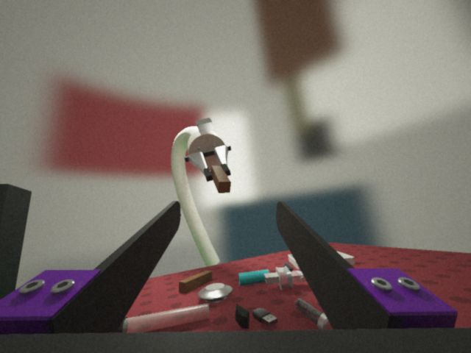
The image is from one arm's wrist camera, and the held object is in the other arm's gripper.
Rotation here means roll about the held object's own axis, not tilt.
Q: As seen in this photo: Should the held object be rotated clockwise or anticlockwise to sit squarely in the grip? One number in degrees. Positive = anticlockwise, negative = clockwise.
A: 17
